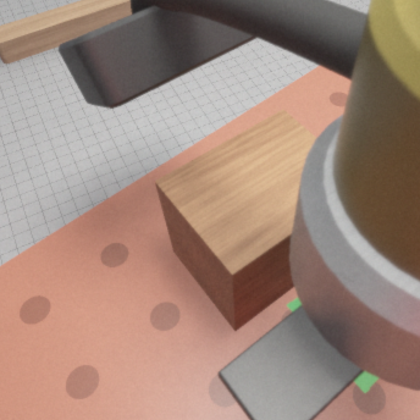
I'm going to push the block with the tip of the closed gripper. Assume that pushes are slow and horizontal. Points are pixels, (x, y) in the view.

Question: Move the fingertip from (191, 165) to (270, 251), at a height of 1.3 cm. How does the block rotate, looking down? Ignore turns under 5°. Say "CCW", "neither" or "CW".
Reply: neither
